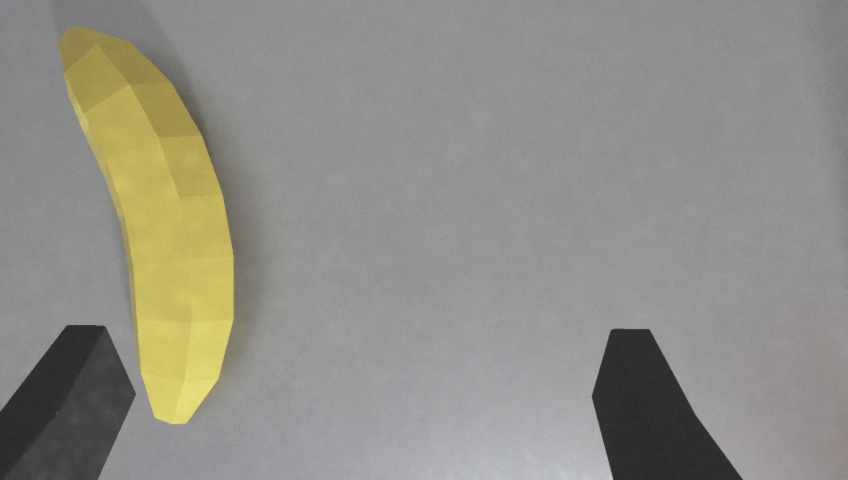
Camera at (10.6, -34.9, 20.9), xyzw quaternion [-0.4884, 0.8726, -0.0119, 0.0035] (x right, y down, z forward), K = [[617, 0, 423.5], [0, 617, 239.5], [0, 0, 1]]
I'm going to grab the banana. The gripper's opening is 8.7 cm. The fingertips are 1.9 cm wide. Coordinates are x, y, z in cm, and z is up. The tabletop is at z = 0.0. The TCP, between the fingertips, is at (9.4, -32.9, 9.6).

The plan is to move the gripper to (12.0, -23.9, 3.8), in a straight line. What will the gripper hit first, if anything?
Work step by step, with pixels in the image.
Path of the gripper's tip: (361, 363) to (51, 418)
Height above the table: 9.6 cm to 3.8 cm
Nothing is in the way.
Answer: Nothing

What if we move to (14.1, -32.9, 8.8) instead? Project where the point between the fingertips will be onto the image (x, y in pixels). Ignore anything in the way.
(243, 154)

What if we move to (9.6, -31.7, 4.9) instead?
(335, 350)

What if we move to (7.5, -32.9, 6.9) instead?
(417, 416)
